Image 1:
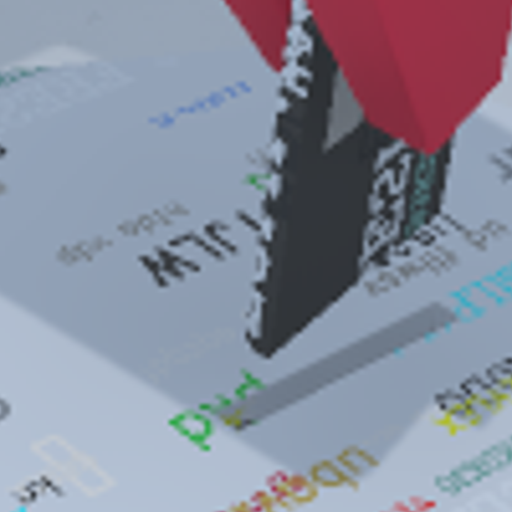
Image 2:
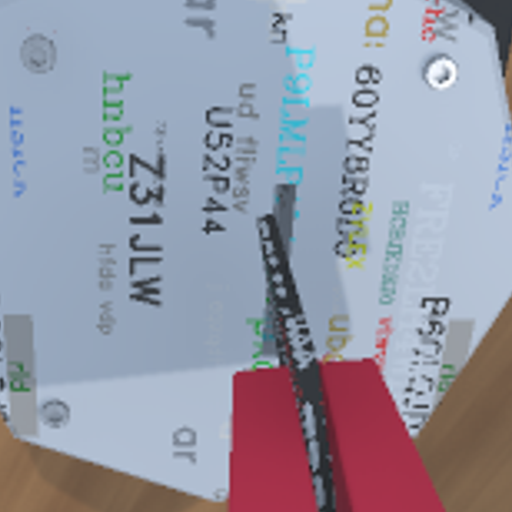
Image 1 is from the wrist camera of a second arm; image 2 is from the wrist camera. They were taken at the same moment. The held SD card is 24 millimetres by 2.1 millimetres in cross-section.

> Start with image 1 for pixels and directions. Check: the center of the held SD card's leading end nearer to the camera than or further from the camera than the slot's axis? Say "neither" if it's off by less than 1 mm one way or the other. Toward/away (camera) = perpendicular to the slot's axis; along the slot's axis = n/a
neither
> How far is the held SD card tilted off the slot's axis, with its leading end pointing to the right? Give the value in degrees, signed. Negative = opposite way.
+0.6
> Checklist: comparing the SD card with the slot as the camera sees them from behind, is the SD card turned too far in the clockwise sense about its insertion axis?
No
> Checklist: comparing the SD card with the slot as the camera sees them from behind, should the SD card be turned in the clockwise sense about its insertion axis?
Yes
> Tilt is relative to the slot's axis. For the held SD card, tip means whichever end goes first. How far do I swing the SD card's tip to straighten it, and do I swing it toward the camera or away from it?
2.0°, toward the camera
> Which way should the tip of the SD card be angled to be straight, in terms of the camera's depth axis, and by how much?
Toward the camera, 2.0°
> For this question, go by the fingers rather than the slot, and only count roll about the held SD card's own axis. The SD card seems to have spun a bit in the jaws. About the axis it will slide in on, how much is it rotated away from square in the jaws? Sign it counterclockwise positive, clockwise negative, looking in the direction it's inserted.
5.4°
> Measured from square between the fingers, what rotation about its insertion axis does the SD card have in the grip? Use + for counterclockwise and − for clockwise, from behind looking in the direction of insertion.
5.4°
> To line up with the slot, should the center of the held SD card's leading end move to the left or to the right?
right
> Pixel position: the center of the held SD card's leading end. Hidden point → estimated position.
[345, 279]
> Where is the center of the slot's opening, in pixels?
[340, 364]
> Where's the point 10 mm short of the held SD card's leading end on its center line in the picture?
[362, 173]
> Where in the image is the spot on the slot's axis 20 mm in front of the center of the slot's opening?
[377, 150]
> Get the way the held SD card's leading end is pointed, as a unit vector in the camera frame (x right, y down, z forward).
[-0.13, 0.75, 0.65]
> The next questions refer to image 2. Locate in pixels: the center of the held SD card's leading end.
[278, 302]
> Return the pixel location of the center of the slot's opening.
[278, 274]
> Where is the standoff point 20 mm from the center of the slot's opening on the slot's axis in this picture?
[299, 352]
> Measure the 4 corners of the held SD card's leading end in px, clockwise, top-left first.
[256, 215], [273, 212], [297, 379], [281, 382]
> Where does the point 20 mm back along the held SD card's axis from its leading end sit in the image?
[302, 394]
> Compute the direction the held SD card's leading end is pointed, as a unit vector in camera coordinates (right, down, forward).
[-0.12, -0.58, 0.81]
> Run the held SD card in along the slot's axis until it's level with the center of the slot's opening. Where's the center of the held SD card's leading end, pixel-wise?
[271, 274]
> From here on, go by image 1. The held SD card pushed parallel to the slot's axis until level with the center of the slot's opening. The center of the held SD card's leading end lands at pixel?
[331, 358]
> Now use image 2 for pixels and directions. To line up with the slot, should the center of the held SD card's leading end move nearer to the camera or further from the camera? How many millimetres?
further, 0.3 mm
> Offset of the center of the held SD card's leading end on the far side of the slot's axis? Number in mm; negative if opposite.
-0.3
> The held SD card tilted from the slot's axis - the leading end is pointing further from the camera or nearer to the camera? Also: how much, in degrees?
nearer, 2.0°
